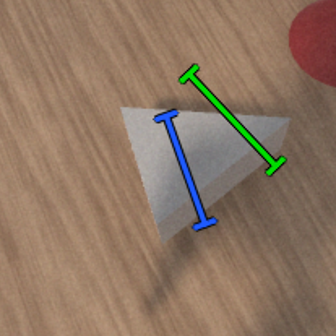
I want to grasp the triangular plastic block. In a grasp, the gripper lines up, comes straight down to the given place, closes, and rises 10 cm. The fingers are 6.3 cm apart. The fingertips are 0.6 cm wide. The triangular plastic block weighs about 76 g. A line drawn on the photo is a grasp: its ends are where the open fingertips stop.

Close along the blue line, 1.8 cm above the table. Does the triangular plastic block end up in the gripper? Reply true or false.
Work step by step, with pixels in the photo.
Open fingertips: (166, 116) and (204, 224)
Way in: clear.
The fingers overlap it by 1.6 cm from their tips.
Width at the pads: 4.9 cm
Once gripped, the pads press on it about 20° from head-on.
Weight: about 76 g
Center of mass: (190, 163), 0.4 cm horizontally from the middle of where it's gripped
The pads can hold that.
Answer: true
